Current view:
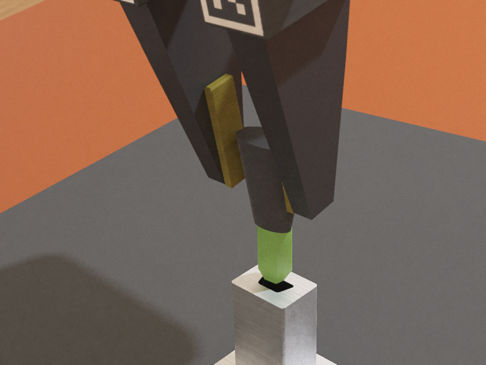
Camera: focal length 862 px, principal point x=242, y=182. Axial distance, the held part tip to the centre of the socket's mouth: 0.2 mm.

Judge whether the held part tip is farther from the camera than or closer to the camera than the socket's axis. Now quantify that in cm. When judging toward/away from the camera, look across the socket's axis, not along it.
Farther, 0.18 cm
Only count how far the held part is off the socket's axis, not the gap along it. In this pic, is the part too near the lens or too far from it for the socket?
Too far
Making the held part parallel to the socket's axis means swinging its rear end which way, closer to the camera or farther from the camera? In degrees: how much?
Farther, 1°
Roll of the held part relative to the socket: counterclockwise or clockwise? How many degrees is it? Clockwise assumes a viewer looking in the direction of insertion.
Counterclockwise, 7°
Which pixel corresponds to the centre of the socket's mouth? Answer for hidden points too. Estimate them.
x=274, y=283
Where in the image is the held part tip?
x=273, y=278
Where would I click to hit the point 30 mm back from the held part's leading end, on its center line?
x=271, y=178
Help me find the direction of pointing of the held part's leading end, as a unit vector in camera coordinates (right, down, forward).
[0.03, 0.88, 0.48]
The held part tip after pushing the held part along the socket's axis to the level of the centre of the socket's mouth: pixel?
x=273, y=279
